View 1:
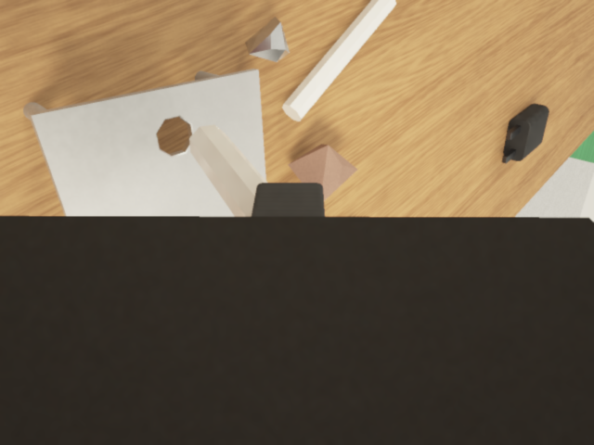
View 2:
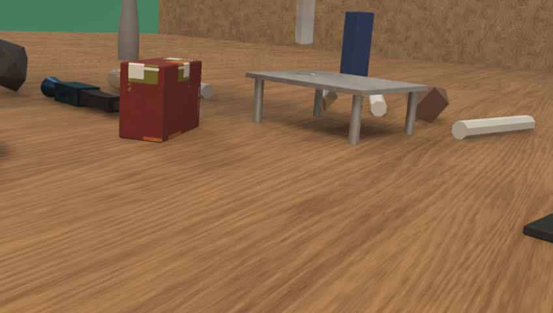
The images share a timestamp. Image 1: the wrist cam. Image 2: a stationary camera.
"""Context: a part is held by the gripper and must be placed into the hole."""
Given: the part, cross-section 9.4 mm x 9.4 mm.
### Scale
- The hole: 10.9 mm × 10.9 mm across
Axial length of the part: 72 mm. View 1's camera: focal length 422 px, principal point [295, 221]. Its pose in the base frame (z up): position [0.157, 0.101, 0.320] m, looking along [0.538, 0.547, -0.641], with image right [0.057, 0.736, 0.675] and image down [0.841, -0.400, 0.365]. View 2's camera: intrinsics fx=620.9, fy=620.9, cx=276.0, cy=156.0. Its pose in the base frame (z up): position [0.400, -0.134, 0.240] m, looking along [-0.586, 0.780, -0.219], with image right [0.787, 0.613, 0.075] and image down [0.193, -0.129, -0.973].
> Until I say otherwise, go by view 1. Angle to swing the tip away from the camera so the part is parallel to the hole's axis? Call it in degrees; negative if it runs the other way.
-6

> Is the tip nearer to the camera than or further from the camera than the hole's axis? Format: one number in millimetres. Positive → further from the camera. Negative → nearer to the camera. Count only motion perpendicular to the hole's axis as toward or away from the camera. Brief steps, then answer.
View 1: tip at [207, 142], hole at [175, 136]
View 2: tip at [303, 41], hole at [305, 73]
Let g be the gap along the axis, d the offset away from view 1's camera, and s the offset downward in view 1
s ≈ -2.2 mm
In view 1 it looks 7.7 mm out along the axis: 0.52 g + 0.86 d + 0.01 s = 7.7
In view 2 it looks 17.9 mm out along the axis: 1.0 g + 0.02 d - 0.08 s = 17.9
Solving: g = 17.8 mm, d = -1.8 mm
Answer: -1.8

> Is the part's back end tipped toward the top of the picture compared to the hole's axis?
No

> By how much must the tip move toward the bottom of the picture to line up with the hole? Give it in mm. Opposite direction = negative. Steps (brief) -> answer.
Tip at [207, 142], hole at [175, 136]
Gap along the axis ≈ 17.8 mm
Pushed straight in, it lands at [173, 127]
Its miss has a component of 7.7 px toward the top of the picture
Scale that way ≈ 3.48 px/mm
Offset = 7.7 / 3.48 = 2.2 mm
Answer: +2.2
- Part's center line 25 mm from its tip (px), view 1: [246, 192]
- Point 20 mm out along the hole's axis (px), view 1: [214, 154]
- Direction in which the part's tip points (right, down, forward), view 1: [-0.48, -0.57, 0.67]
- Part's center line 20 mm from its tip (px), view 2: [305, 5]
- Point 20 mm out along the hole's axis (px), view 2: [308, 37]
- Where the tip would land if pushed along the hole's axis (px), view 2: [301, 73]

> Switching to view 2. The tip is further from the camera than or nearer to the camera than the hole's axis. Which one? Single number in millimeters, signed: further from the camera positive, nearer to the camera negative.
+1.6

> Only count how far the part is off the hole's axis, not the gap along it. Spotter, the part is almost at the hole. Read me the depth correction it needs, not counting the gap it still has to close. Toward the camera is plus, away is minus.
+1.6 mm
